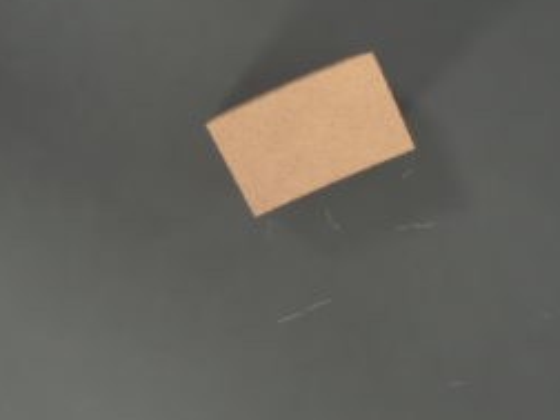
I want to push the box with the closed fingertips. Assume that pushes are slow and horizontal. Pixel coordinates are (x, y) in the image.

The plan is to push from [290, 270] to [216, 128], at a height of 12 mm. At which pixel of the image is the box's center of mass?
[304, 129]

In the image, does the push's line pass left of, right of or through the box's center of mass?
Left of it

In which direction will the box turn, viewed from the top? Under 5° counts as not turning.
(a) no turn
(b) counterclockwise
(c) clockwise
c
